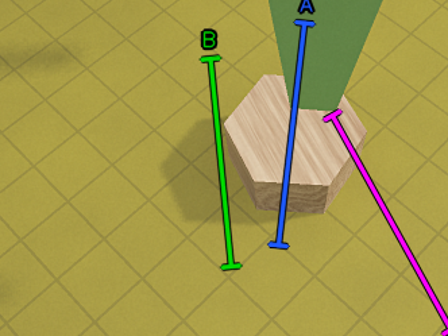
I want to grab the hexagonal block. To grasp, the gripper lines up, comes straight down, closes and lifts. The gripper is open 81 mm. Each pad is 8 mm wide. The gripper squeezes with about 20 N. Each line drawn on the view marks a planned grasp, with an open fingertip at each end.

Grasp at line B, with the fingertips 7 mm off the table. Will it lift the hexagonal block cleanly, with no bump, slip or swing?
No.
